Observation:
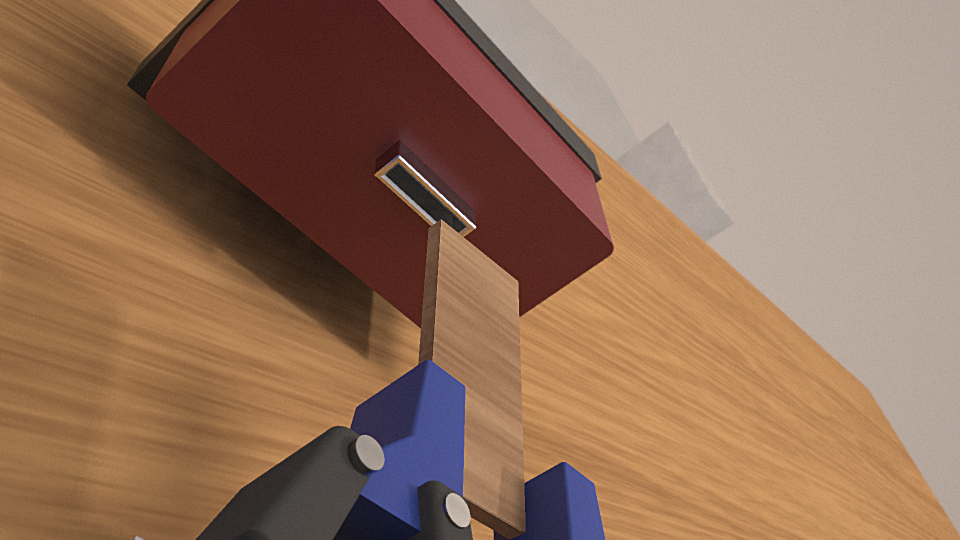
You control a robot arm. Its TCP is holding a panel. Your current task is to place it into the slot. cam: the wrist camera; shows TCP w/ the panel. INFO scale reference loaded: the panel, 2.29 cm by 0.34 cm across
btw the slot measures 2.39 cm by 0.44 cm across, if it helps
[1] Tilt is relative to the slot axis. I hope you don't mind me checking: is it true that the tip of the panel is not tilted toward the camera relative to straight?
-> No

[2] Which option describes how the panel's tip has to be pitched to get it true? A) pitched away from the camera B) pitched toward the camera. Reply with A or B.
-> A

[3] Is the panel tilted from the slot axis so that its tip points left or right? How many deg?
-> Right, 3 degrees

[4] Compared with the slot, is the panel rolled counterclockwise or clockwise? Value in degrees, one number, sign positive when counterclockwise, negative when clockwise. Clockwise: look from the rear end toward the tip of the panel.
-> 2

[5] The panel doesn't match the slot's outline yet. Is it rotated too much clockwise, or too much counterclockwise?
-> It's rotated too much counterclockwise.

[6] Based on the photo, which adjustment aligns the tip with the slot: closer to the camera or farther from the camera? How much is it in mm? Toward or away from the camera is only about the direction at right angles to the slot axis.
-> Farther, 9 mm

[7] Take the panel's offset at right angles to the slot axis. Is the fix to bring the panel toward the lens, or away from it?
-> Away from the lens, 9 mm.

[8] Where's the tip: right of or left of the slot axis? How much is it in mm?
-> Right, 10 mm

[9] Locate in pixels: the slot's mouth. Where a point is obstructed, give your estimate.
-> [426, 203]

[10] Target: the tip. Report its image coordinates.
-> [474, 254]

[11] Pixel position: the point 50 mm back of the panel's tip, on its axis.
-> [470, 466]

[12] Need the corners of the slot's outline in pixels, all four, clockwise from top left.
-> [385, 176], [398, 165], [466, 228], [453, 238]

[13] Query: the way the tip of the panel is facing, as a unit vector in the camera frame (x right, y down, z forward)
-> [0.01, -0.70, 0.72]

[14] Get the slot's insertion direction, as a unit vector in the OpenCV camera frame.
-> [-0.04, -0.59, 0.80]

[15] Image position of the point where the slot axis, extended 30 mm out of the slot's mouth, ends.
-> [425, 278]

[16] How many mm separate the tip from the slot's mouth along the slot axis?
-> 35 mm

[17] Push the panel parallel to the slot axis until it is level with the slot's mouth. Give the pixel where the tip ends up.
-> [469, 168]

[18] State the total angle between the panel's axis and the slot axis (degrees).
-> 8 degrees
